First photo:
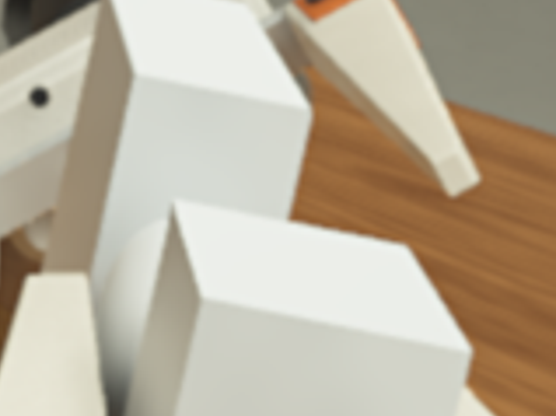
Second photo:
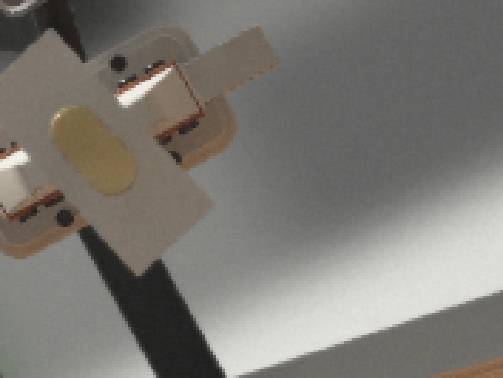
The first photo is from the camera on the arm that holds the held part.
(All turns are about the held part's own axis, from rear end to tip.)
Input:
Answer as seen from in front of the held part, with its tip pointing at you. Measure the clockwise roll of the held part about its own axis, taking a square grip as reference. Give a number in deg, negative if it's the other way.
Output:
-14

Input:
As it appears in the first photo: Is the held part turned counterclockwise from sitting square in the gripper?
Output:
No

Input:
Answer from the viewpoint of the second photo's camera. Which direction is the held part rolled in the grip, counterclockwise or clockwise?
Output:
Counterclockwise

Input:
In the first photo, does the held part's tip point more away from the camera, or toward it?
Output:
Away

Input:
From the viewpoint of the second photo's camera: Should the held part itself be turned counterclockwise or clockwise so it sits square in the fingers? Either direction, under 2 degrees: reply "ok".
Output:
Clockwise
